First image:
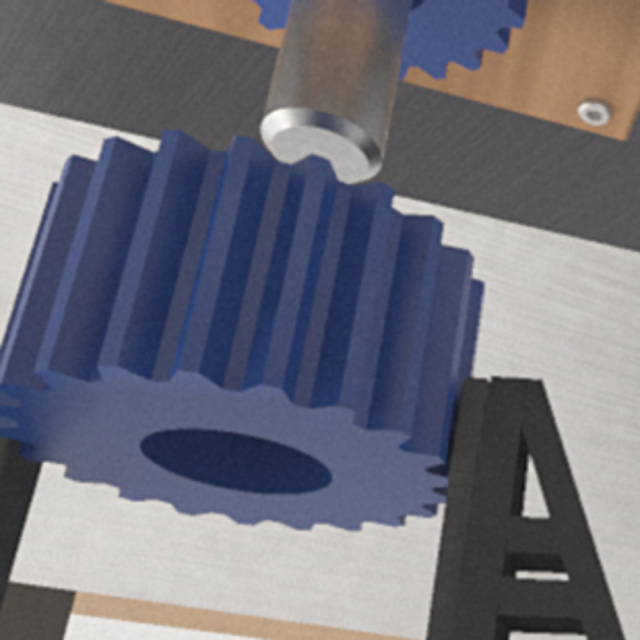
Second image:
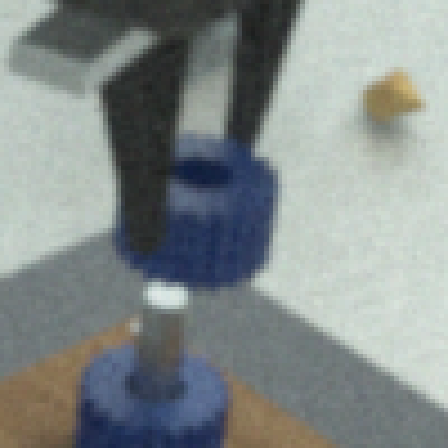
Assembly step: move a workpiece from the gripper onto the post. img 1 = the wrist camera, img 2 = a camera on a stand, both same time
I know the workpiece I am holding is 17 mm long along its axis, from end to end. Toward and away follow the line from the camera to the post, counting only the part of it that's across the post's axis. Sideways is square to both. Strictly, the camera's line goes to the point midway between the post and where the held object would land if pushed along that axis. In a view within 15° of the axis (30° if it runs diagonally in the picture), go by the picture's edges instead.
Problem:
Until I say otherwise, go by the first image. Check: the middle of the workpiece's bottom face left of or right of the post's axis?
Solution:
left
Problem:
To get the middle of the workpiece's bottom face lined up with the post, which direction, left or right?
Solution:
right
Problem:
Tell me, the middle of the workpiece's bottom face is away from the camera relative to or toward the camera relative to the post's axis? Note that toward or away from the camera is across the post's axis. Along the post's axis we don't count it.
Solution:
toward
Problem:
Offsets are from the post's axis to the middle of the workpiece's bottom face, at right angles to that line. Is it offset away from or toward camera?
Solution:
Toward
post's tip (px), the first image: [320, 156]
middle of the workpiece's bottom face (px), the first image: [283, 261]
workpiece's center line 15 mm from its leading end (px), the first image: [243, 443]
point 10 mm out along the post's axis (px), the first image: [299, 258]
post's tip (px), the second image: [166, 295]
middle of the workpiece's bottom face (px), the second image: [191, 248]
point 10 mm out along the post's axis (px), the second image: [171, 251]
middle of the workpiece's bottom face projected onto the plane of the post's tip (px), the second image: [183, 304]
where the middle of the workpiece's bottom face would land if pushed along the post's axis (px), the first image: [313, 123]
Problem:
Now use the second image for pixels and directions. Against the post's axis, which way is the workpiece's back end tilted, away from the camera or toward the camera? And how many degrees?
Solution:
0 degrees
